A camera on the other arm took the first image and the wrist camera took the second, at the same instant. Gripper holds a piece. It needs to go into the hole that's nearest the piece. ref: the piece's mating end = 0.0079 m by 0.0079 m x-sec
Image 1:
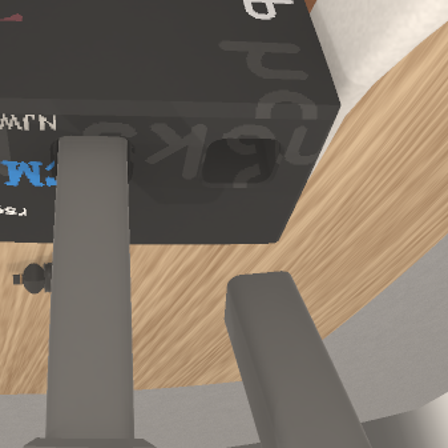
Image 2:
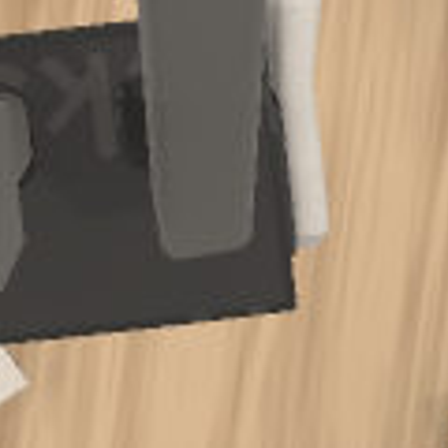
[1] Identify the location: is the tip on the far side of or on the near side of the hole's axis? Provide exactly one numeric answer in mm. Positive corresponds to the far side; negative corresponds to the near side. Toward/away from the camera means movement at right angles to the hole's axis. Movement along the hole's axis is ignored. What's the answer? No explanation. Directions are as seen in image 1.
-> +7.6

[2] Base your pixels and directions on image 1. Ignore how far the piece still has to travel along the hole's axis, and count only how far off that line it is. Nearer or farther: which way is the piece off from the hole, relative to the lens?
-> Farther

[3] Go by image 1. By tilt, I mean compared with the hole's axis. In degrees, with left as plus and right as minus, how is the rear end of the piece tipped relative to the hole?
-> -9°

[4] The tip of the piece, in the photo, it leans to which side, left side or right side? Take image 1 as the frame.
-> left

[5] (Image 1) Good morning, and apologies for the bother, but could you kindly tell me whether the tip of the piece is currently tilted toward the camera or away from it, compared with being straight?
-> Away

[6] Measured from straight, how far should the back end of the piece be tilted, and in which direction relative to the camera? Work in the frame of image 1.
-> 26°, away from the camera

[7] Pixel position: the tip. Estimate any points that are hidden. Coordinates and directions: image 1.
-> [258, 299]

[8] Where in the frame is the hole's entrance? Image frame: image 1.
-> [241, 164]

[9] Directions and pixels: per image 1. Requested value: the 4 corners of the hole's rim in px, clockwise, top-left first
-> [210, 140], [285, 141], [268, 186], [199, 186]

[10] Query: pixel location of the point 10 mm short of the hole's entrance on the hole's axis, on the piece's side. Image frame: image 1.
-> [252, 235]

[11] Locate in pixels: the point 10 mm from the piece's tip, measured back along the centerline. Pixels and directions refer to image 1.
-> [279, 356]

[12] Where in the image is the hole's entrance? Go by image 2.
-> [167, 120]

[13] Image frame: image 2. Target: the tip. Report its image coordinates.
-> [201, 212]

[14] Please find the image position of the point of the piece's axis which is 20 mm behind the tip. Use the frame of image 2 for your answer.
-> [200, 125]

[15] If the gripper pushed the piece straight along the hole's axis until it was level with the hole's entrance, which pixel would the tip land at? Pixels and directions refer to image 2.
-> [195, 193]

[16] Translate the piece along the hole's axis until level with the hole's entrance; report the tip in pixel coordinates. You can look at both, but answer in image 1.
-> [243, 199]
